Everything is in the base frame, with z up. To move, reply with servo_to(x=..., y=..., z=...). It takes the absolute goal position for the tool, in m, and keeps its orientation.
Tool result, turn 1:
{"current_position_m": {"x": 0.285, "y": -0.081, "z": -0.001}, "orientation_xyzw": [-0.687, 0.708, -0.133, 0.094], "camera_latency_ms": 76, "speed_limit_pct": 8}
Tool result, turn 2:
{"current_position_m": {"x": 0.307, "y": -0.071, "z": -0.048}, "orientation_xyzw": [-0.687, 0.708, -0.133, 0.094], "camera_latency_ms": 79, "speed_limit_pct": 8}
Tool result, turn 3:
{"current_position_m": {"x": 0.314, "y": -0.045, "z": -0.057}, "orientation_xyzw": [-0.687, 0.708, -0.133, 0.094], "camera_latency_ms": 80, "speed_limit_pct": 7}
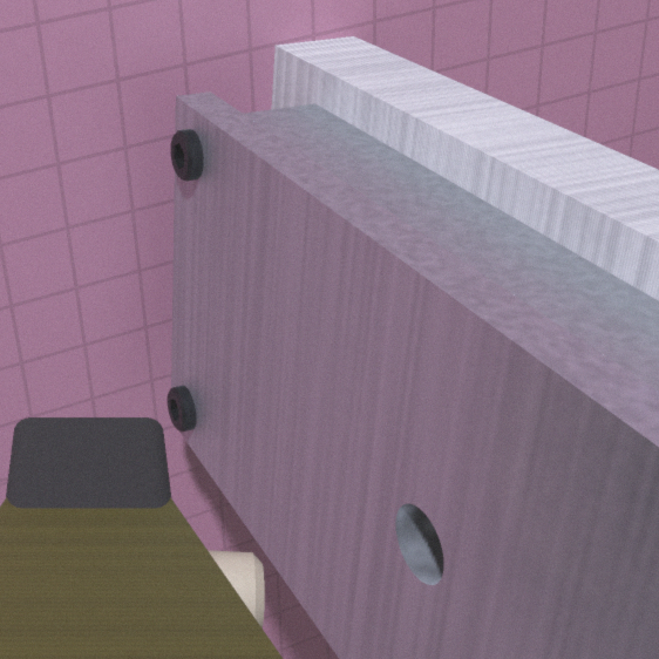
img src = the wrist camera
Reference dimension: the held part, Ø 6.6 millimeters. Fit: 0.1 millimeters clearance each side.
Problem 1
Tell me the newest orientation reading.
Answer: [-0.687, 0.708, -0.133, 0.094]
